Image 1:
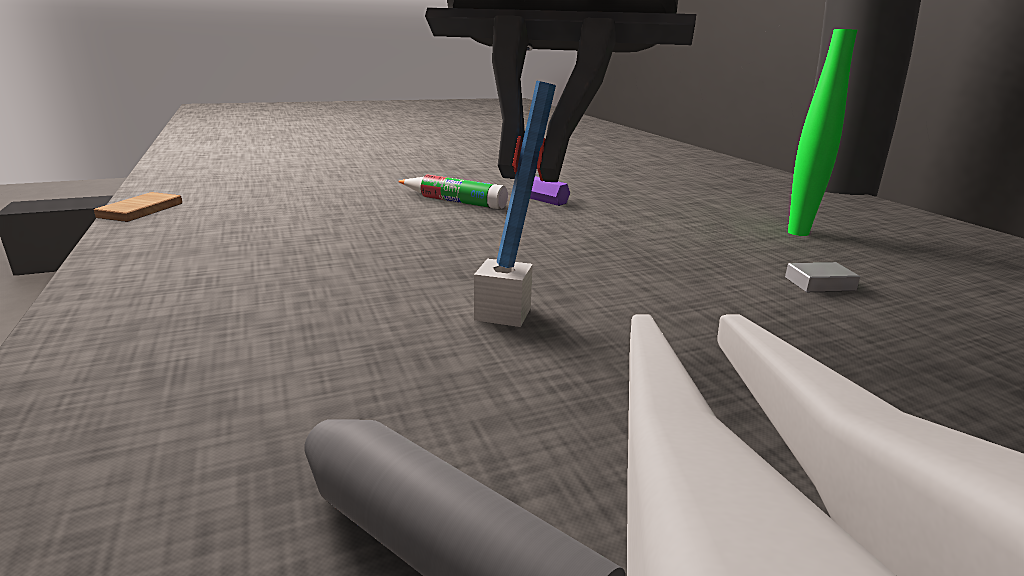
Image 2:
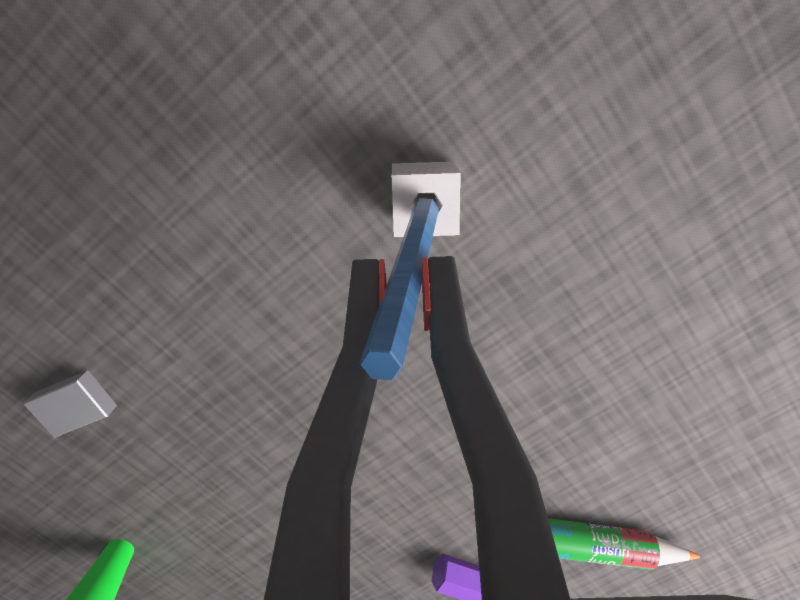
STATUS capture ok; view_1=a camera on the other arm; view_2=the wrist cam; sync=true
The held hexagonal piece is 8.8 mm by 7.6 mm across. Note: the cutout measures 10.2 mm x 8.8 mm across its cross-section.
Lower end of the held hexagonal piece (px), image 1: (504, 265)
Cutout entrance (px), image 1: (504, 269)
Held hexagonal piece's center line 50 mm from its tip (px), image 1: (528, 159)
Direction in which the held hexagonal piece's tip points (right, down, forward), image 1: [-0.22, 0.92, 0.32]
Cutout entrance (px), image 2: (426, 206)
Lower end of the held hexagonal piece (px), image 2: (426, 209)
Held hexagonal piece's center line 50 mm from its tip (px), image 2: (404, 283)
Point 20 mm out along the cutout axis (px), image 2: (430, 222)
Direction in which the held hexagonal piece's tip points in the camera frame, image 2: [0.15, -0.53, 0.84]
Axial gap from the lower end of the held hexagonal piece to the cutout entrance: 0.2 cm
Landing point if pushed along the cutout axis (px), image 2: (425, 207)
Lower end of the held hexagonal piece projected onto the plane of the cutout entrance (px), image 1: (504, 268)

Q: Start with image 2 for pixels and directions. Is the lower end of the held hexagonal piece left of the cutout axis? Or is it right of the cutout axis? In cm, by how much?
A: 0.0 cm

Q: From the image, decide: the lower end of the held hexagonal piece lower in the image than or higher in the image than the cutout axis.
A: Lower

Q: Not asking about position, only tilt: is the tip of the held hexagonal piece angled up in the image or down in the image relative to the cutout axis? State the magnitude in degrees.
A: Up, 8°

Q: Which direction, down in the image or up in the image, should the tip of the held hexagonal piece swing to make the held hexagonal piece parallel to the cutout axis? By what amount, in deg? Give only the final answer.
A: Down, 8°

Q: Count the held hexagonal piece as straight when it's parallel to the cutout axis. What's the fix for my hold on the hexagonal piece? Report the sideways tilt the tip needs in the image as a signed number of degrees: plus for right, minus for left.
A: -9°

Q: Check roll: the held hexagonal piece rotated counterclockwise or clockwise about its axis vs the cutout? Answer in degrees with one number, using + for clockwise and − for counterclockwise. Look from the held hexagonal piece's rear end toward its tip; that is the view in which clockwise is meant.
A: 0

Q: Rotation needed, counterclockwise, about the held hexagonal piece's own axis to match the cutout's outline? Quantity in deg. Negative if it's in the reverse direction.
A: 0
